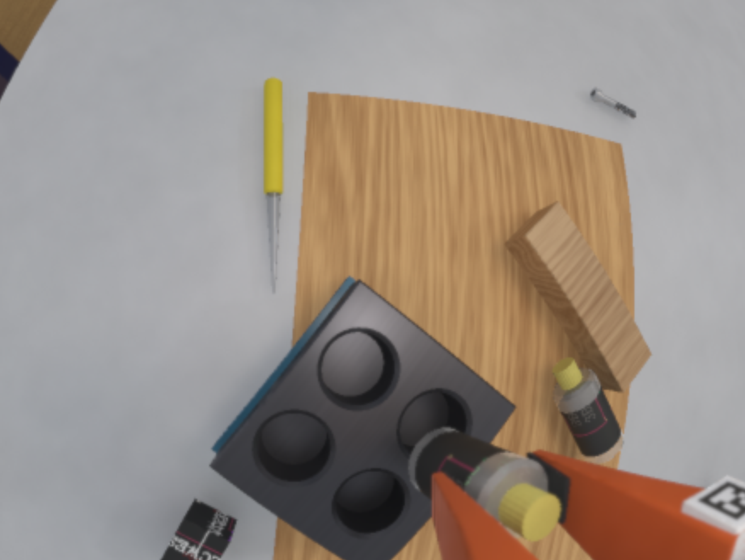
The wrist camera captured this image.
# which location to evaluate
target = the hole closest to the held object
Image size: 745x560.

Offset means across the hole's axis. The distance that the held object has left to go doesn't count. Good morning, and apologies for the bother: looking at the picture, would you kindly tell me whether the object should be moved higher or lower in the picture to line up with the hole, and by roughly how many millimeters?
Higher, by 9.7 mm
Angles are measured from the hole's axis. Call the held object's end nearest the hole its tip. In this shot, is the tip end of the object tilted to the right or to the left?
It's tilted to the left.
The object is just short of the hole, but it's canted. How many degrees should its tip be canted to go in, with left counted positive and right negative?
-9°
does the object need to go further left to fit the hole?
no
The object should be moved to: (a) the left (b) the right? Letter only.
b
